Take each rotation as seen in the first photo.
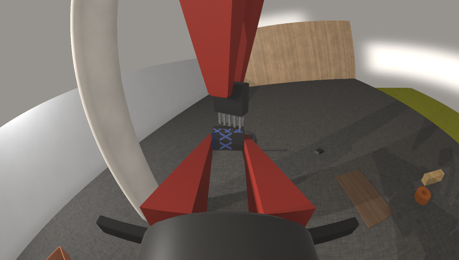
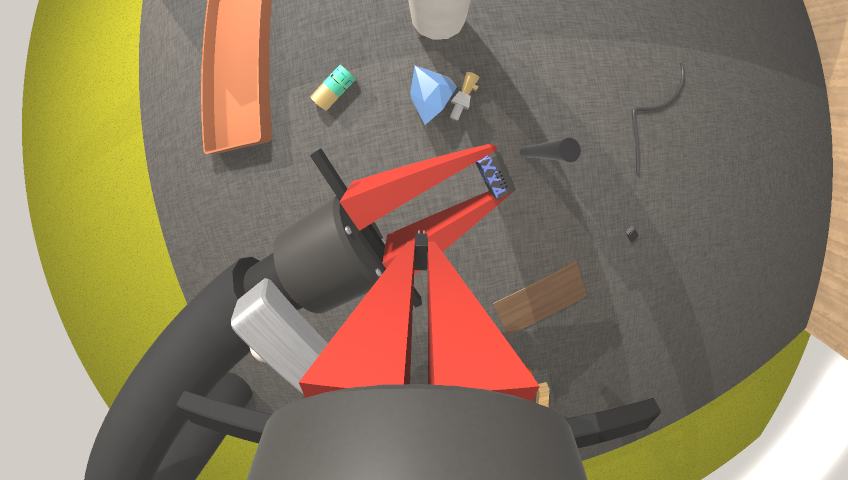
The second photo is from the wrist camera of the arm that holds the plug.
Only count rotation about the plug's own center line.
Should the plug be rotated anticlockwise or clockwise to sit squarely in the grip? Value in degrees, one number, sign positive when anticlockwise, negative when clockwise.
0

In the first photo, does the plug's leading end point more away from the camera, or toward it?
away

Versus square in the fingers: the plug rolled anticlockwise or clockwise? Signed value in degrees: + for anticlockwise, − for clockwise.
0
